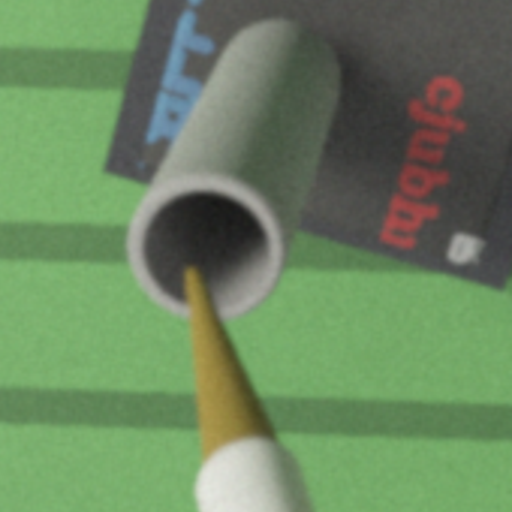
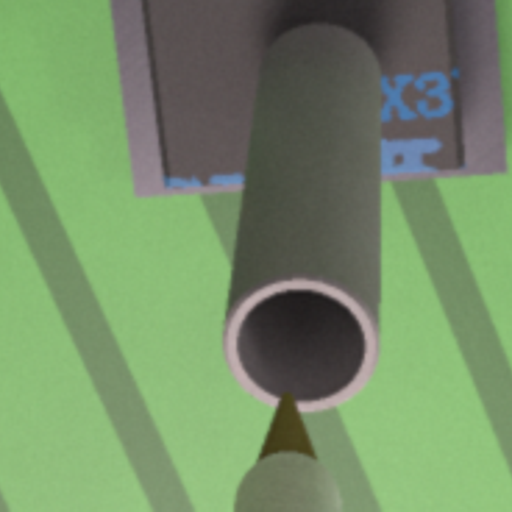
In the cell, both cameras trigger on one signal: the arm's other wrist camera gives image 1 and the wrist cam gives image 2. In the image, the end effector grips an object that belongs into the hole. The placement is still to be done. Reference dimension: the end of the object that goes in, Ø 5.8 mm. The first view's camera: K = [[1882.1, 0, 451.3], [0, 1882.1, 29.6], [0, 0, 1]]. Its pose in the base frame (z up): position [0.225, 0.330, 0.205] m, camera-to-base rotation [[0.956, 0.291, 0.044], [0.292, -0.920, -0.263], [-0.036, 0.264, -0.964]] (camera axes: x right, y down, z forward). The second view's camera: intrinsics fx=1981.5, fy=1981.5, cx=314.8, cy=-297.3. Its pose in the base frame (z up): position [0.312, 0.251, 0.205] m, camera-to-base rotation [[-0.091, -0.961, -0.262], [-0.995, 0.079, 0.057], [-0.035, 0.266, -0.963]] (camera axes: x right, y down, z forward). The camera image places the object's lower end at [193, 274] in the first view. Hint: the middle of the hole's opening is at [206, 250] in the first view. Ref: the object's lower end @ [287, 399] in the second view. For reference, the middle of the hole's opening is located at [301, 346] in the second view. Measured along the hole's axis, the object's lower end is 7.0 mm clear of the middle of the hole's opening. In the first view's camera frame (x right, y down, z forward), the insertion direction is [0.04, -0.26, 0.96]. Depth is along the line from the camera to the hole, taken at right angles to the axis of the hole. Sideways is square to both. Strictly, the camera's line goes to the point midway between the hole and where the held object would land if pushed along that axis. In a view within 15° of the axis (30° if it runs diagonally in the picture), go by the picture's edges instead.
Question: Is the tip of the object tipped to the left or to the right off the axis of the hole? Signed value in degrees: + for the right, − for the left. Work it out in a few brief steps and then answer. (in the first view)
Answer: Tip at [193, 274]
20 mm back along its center line: [234, 425]
If it were straight, that would be at [144, 387]
The difference has a component of 99.0 px to the right
At about 14.45 px/mm, that's 99.0 / 14.45 = 6.9 mm
Its tail end leans asin(6.9 / 20) = 20° that way, so its tip points to the left
So: -20
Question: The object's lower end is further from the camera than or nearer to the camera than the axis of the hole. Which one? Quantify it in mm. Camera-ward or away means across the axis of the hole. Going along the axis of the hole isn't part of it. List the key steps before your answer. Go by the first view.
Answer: The first view: tip at [193, 274], hole at [206, 250]
The second view: tip at [287, 399], hole at [301, 346]
Let g be the gap along the axis, d the offset away from the first view's camera, and s the offset to the right in the first view
s ≈ -0.2 mm
In the first view it looks 2.1 mm out along the axis: 0.4 g + 0.91 d = 2.1
In the second view it looks 4.1 mm out along the axis: 0.55 g - 0.03 d - 0.83 s = 4.1
Solving: g = 7.1 mm, d = -0.8 mm
So: 0.8 mm nearer
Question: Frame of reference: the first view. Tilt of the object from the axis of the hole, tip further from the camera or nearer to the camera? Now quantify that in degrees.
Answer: 2 deg nearer
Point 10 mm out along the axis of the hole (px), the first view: [185, 299]
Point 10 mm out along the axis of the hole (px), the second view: [295, 419]
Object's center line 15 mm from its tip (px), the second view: [287, 455]
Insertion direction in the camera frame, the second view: [0.03, -0.27, 0.96]
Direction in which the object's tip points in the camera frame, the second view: [-0.01, 0.08, 1.00]
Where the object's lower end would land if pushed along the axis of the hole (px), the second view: [291, 348]
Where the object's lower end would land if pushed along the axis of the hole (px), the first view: [207, 240]
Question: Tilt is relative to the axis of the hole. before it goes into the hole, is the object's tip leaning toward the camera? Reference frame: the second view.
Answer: no
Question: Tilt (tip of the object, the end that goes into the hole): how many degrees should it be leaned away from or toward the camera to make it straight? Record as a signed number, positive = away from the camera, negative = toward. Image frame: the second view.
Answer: -20°
